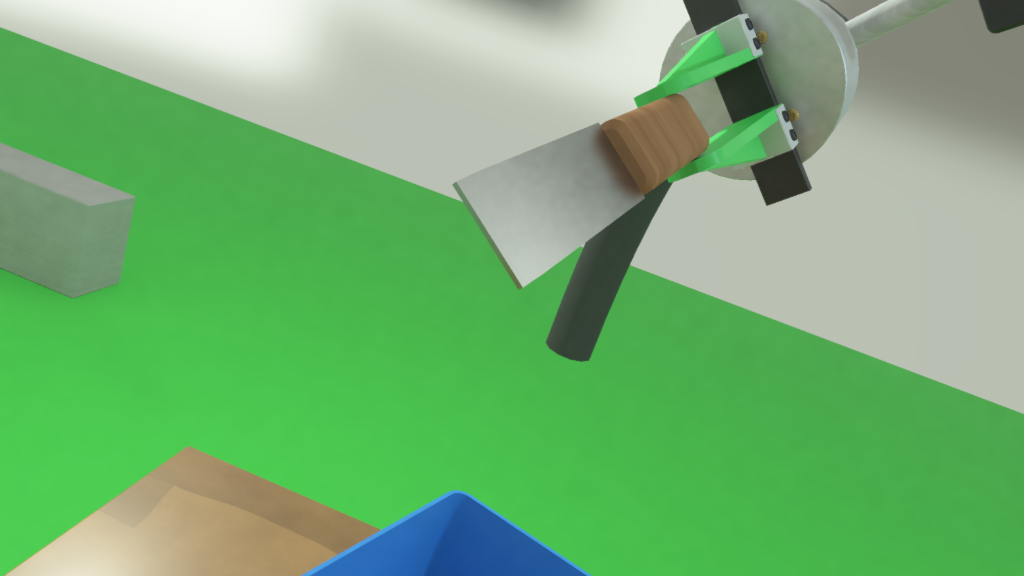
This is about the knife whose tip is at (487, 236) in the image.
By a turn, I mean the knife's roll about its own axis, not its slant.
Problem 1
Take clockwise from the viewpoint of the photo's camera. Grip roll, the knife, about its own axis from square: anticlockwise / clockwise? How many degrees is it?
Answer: anticlockwise, 9°
